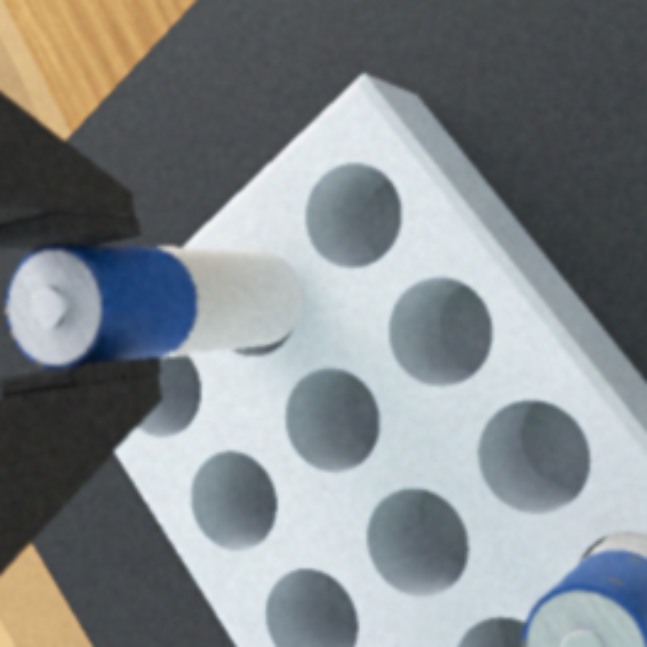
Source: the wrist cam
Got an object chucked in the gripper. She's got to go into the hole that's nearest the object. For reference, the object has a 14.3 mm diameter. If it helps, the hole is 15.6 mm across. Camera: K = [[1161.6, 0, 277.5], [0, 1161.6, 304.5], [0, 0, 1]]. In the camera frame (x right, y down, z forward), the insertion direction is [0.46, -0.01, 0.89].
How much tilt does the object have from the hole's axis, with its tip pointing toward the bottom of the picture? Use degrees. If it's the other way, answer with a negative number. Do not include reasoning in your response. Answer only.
-1

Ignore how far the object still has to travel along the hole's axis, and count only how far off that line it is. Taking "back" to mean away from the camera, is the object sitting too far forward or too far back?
too far forward

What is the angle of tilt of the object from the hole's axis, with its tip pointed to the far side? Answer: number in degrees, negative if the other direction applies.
0
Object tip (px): (261, 297)
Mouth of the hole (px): (252, 306)
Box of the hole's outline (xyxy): [208, 255, 297, 357]
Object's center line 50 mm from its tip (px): (53, 307)
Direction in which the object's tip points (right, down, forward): [0.46, -0.03, 0.89]
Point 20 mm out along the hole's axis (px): (182, 308)
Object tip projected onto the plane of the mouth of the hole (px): (263, 297)
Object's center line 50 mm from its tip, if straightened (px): (51, 301)
